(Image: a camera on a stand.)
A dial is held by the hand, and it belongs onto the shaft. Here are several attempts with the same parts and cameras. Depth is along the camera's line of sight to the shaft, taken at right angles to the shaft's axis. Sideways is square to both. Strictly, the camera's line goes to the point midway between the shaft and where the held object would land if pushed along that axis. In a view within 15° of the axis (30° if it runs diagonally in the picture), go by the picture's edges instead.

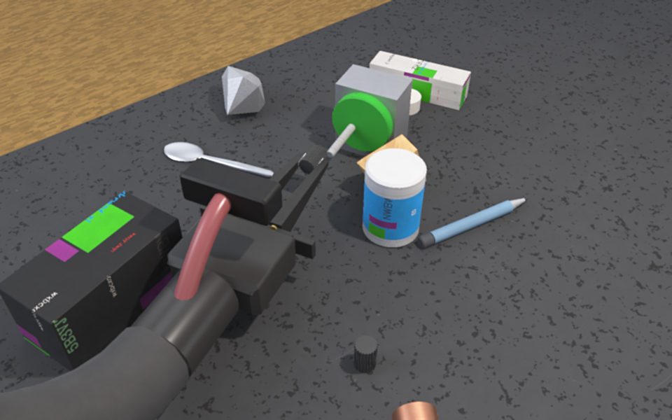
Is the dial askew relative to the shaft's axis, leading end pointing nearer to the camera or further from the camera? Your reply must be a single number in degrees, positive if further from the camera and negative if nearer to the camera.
-2
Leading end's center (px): (319, 151)
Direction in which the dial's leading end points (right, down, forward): [0.48, -0.63, 0.62]

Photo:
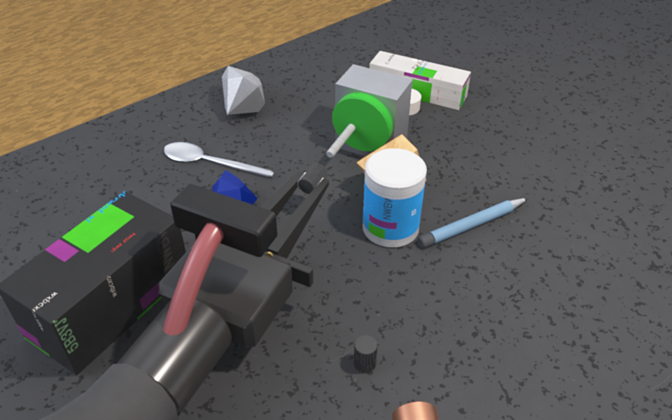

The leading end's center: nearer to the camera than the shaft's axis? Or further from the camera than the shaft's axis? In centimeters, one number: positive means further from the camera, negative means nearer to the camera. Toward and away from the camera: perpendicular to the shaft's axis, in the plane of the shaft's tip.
-0.2

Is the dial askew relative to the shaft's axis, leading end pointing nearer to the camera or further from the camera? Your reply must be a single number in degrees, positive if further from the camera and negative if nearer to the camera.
-2
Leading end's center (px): (319, 170)
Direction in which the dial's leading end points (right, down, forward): [0.48, -0.63, 0.61]

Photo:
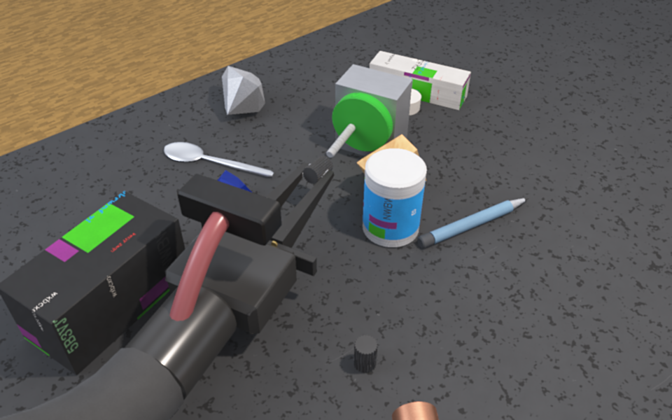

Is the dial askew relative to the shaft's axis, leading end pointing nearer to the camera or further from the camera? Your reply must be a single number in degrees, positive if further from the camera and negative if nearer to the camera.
3
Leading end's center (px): (325, 163)
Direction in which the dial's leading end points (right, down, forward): [0.54, -0.49, 0.68]

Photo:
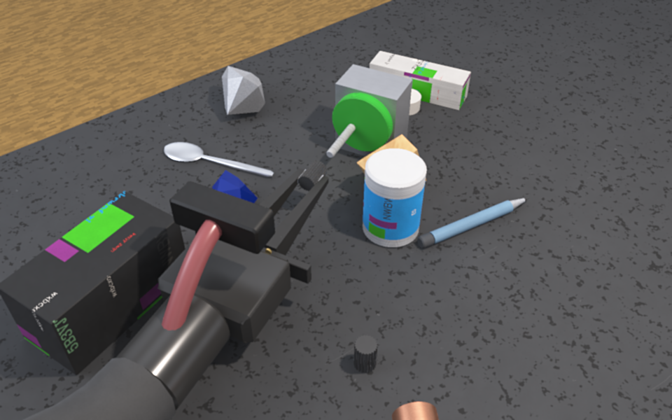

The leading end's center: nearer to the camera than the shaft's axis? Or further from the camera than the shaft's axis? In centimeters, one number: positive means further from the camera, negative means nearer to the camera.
0.0

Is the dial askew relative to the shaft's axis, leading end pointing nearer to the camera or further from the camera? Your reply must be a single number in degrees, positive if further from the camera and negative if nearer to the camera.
0
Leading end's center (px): (319, 167)
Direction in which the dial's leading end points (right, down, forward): [0.45, -0.62, 0.65]

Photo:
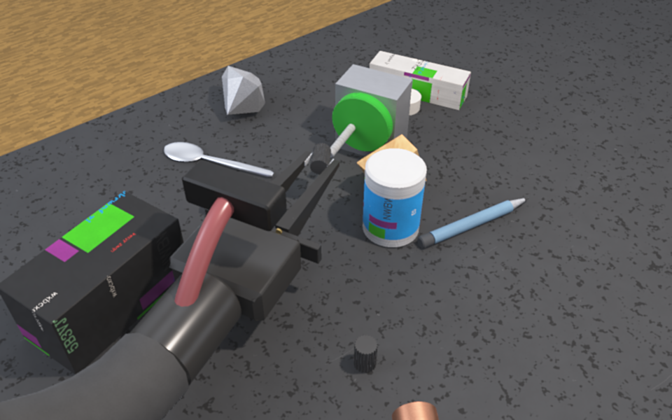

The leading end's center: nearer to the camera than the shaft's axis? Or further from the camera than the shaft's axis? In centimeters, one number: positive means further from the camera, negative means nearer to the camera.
-0.5
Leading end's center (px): (322, 150)
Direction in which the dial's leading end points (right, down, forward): [0.11, -0.70, 0.71]

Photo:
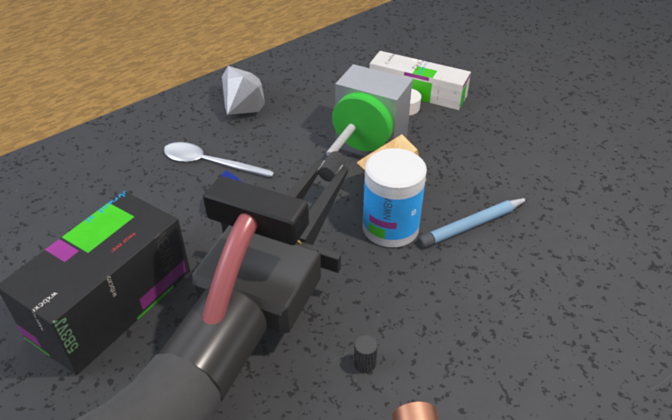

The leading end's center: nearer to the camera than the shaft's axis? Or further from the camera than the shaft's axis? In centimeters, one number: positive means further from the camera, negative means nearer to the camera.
-0.7
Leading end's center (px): (337, 158)
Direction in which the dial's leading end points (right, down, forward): [0.40, -0.64, 0.65]

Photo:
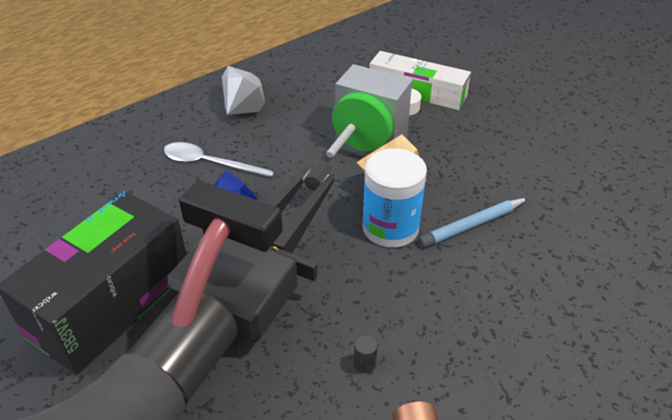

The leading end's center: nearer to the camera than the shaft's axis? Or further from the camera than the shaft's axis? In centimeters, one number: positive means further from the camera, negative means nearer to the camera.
0.4
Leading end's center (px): (322, 166)
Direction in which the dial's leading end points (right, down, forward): [0.35, -0.67, 0.66]

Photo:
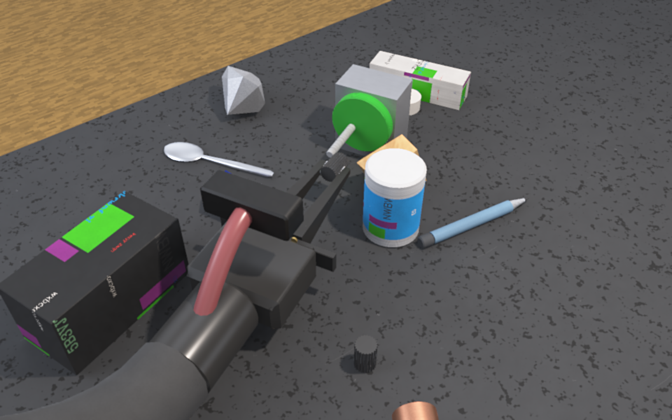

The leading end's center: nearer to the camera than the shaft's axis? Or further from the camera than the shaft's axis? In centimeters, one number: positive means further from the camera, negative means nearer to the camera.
-0.6

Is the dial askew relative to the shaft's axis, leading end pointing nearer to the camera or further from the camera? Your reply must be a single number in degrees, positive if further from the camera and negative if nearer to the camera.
0
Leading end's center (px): (341, 159)
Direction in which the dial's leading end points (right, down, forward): [0.48, -0.59, 0.65]
